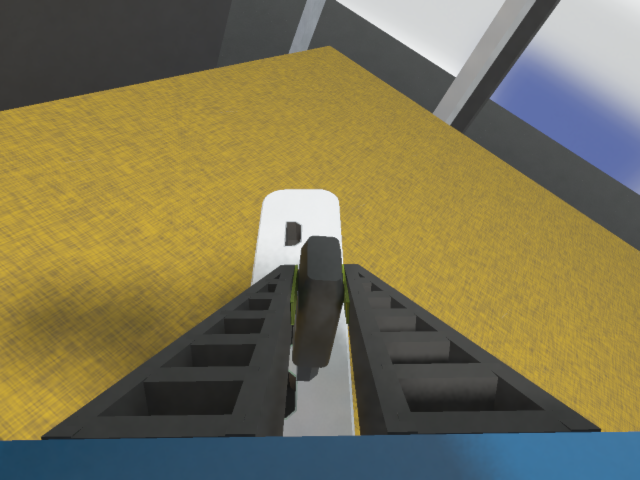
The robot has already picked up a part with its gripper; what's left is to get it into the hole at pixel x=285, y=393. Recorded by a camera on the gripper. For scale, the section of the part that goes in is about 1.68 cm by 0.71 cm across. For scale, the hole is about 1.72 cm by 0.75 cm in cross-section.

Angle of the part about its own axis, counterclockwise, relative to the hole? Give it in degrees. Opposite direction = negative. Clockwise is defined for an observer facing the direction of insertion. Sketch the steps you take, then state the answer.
Across its leading end, its midline runs from x=296, y=358 to x=317, y=359
Matched to the hole, that would run from x=296, y=358 to x=317, y=359
So it's rolled about 0°
Final answer: 0
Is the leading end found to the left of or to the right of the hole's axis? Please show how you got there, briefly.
Leading end at x=307, y=358, hole at x=285, y=393
Gap along the axis ≈ 13.3 mm
Pushed straight in, it lands at x=308, y=377
Its miss has a component of 24.7 px right
Scale that way ≈ 2.79 px/mm
Offset = 24.7 / 2.79 = 8.9 mm
Final answer: right
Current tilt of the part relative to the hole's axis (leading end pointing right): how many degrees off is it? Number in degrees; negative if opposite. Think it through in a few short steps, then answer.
Leading end at x=307, y=358
50 mm back along its center line: x=323, y=259
If it were straight, that would be at x=301, y=258
The difference has a component of 22.0 px right
At about 3.86 px/mm, that's 22.0 / 3.86 = 5.7 mm
Its back end leans asin(5.7 / 50) = 7° that way, so its leading end points left
Final answer: -7
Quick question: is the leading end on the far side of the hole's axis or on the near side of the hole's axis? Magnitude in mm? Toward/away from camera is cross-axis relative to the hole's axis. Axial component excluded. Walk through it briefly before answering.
Leading end at x=307, y=358, hole at x=285, y=393
Gap along the axis ≈ 13.3 mm
Pushed straight in, it lands at x=308, y=377
Its miss has a component of 13.0 px to the far side
Scale that way ≈ 2.63 px/mm
Offset = 13.0 / 2.63 = 4.9 mm
Final answer: 4.9 mm to the far side
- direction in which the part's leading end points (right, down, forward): [-0.11, 0.71, 0.69]
